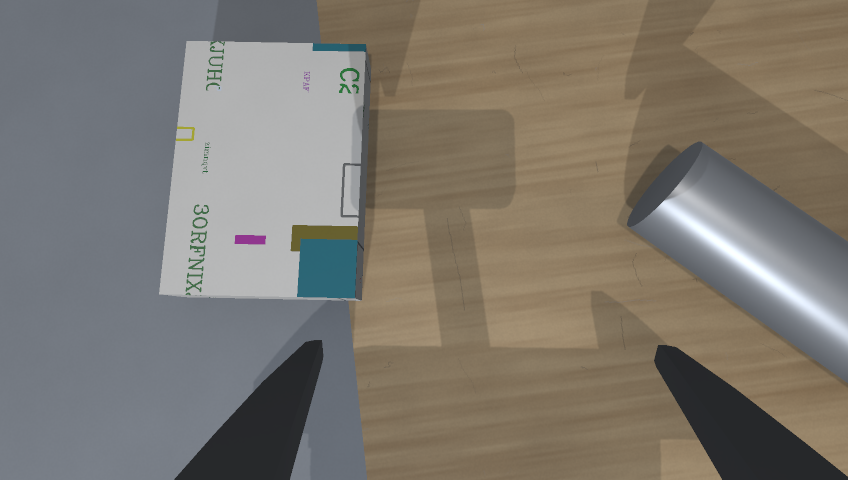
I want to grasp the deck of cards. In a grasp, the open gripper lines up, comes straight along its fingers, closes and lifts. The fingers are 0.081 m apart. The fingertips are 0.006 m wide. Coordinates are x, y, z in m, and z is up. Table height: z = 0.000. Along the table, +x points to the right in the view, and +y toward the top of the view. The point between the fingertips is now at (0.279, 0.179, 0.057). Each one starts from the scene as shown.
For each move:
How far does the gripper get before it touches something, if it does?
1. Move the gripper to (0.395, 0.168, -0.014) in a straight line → About 0.080 m
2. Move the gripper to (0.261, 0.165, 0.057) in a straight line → All the way
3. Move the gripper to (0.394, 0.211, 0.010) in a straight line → About 0.066 m
